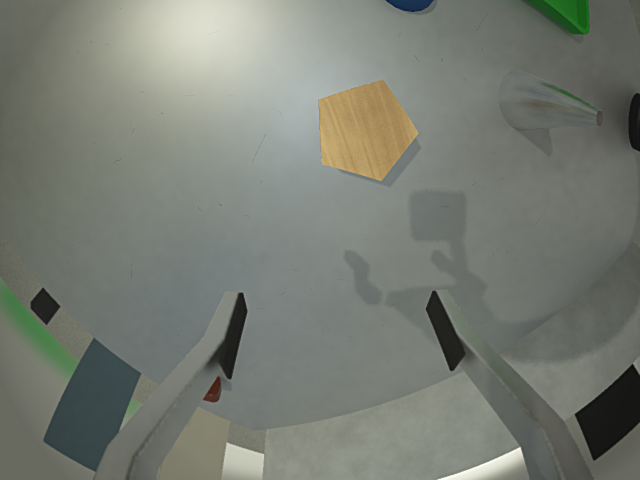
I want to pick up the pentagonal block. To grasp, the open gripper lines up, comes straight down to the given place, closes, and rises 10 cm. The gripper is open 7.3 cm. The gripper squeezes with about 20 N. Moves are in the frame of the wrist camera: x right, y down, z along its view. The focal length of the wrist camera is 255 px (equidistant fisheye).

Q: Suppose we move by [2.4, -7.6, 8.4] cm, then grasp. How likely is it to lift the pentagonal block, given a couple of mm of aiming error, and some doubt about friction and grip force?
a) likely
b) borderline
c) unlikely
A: c

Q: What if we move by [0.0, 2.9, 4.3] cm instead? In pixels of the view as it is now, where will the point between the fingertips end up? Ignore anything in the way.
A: [333, 333]

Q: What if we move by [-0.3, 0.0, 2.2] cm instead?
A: [329, 292]

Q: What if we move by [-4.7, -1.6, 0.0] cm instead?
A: [221, 261]

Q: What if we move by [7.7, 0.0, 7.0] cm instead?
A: [440, 274]
